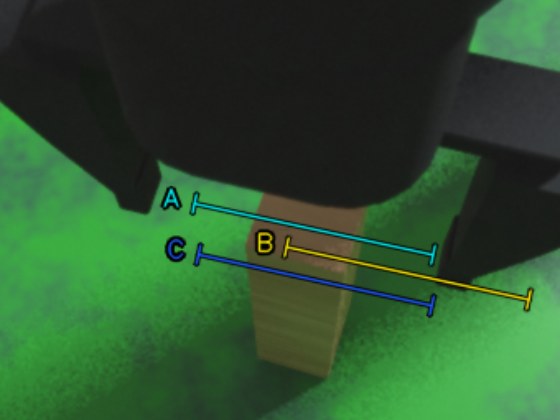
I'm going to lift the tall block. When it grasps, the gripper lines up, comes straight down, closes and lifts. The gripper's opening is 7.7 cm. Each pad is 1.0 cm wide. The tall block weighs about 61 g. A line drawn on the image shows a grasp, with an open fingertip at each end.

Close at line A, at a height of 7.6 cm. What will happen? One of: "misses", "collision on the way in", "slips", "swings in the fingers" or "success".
success
